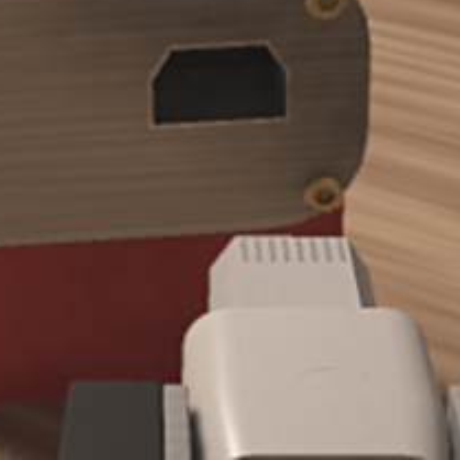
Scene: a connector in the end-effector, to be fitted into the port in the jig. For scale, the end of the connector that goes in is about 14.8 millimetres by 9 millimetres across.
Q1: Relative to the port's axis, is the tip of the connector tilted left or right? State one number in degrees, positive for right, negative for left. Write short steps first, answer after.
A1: Tip at (288, 274)
20 mm back along its center line: (310, 424)
If it were straight, that would be at (323, 417)
The difference has a component of 14.6 px left
At about 12.08 px/mm, that's 14.6 / 12.08 = 1.2 mm
Its tail end leans asin(1.2 / 20) = 3° that way, so its tip points right
Answer: 3

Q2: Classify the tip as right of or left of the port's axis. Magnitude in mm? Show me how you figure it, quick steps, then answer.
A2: Tip at (288, 274), port at (219, 84)
Gap along the axis ≈ 37.7 mm
Pushed straight in, it lands at (241, 82)
Its miss has a component of 22.2 px right
Scale that way ≈ 8.62 px/mm
Offset = 22.2 / 8.62 = 2.6 mm
Answer: Right, 2.6 mm

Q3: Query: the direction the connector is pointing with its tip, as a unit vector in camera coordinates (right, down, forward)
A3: [0.00, -0.43, 0.90]

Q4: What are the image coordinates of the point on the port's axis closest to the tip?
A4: (261, 277)

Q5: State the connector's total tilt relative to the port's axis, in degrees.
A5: 4°
